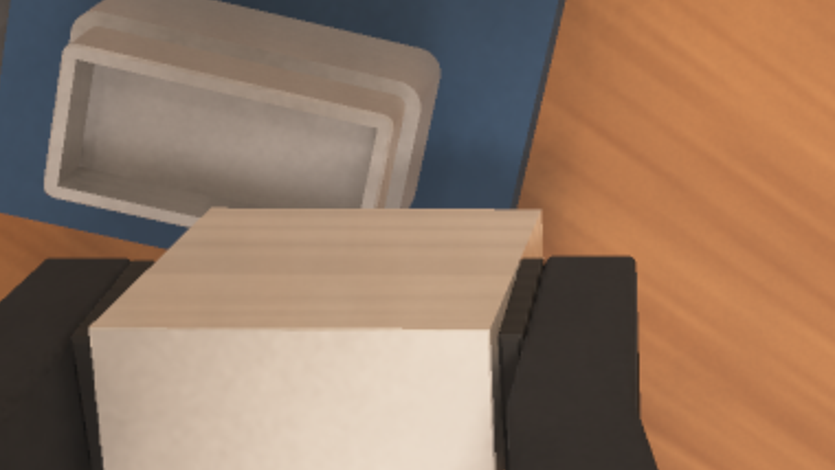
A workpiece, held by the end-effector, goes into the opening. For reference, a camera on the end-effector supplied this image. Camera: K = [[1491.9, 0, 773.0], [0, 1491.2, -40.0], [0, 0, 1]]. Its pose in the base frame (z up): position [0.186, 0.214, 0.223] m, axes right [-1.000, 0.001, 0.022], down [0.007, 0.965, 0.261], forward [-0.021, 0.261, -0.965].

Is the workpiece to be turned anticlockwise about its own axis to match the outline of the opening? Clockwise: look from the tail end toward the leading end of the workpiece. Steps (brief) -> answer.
Across its leading end, its midline runs from [216, 277] to [544, 278]
Matched to the opening, that would run from [219, 239] to [540, 317]
So it's rolled about 14° anticlockwise
Answer: no
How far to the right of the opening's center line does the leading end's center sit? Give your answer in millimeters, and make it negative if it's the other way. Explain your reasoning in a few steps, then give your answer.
Leading end at [380, 278], opening at [216, 157]
Gap along the axis ≈ 23.7 mm
Pushed straight in, it lands at [422, 192]
Its miss has a component of 202.8 px to the right
Scale that way ≈ 7.81 px/mm
Offset = 202.8 / 7.81 = 26.0 mm
Answer: +26.0
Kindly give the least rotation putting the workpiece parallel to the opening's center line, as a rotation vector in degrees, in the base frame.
[-3, -2, 0]
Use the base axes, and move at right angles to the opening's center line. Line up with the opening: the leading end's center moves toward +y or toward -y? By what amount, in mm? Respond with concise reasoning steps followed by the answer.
Move to the right ≈ -26.0 mm, along [-1.00, 0.00, 0.00]
Move toward the bottom of the picture ≈ -5.2 mm, along [0.00, 1.00, 0.00]
y: -26.0 × 0.0 + -5.2 × 1.0 = -5.2 mm
Answer: -y, 5.2 mm
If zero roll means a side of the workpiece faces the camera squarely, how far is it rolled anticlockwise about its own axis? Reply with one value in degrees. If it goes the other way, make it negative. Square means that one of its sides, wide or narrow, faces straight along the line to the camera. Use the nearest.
+33
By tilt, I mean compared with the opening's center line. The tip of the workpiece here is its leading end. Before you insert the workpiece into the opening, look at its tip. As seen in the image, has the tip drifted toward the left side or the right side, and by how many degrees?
The right side, 2 degrees
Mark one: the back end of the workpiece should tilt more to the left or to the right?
right
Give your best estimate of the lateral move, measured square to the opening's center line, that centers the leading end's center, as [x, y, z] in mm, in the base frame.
[26.0, -5.2, 0.0]
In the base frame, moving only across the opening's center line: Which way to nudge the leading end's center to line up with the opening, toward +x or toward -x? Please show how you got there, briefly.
Move to the right ≈ -26.0 mm, along [-1.00, 0.00, 0.00]
Move toward the bottom of the picture ≈ -5.2 mm, along [0.00, 1.00, 0.00]
x: -26.0 × -1.0 + -5.2 × 0.0 = 26.0 mm
Answer: +x
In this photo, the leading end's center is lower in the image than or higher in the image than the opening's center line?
lower
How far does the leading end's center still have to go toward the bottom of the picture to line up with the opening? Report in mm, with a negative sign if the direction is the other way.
-5.2
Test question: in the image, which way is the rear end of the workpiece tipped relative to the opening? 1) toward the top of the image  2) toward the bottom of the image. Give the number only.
1
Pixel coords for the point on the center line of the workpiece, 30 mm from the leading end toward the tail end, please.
[296, 409]
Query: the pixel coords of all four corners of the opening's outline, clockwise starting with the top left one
[76, 59], [377, 128], [352, 251], [57, 186]
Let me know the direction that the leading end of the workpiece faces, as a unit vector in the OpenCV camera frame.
[0.01, -0.21, 0.98]
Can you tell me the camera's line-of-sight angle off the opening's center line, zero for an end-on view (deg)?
29°
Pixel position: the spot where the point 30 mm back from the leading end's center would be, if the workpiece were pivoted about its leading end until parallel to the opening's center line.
[307, 425]
